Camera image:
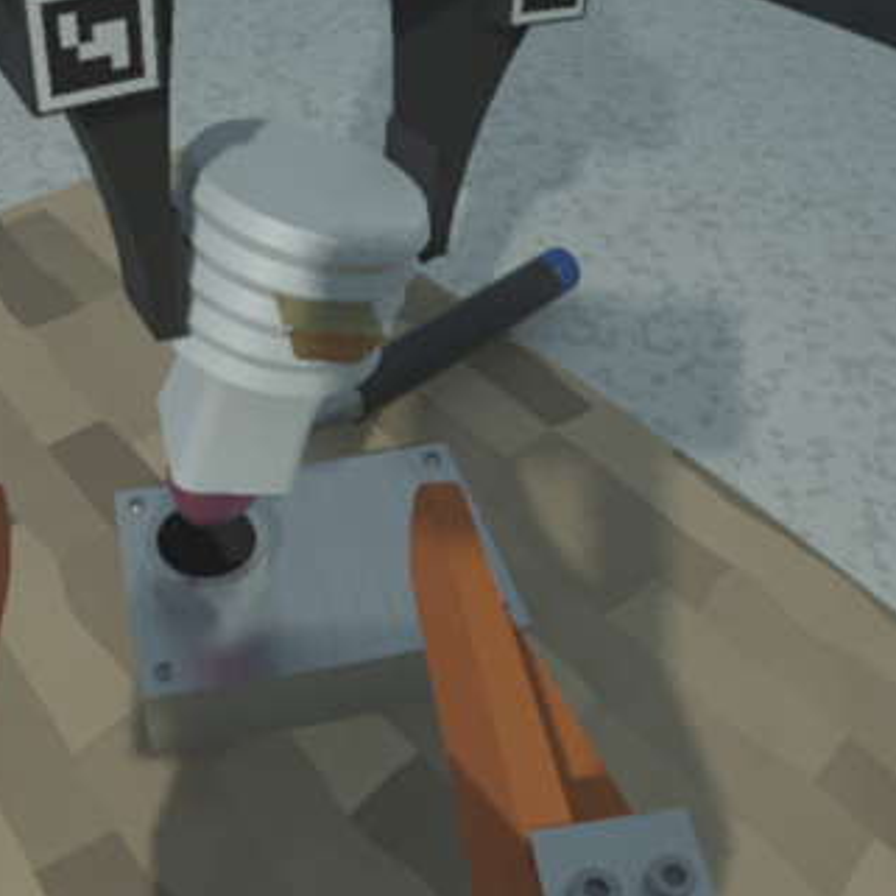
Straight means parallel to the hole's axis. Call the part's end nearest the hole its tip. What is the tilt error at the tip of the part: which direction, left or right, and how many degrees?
Left, 15°
